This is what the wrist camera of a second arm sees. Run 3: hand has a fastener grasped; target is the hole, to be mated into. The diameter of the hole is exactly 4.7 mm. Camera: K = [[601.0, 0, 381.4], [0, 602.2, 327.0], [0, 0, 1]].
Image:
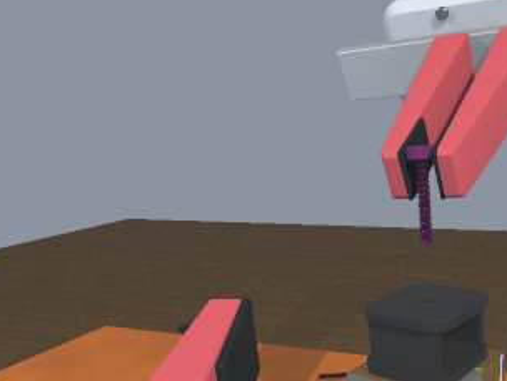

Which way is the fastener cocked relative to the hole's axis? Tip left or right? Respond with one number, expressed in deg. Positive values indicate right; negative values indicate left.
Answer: 2
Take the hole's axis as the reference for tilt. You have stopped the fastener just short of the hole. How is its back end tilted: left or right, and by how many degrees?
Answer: Left, 2°
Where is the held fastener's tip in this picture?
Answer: (426, 243)
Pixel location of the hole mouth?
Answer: (430, 299)
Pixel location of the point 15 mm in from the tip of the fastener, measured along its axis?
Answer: (424, 194)
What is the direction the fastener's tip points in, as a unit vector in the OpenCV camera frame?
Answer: [0.08, 0.94, 0.33]
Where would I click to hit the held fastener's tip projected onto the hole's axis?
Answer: (429, 243)
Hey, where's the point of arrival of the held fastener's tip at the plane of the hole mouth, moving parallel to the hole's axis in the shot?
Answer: (427, 299)
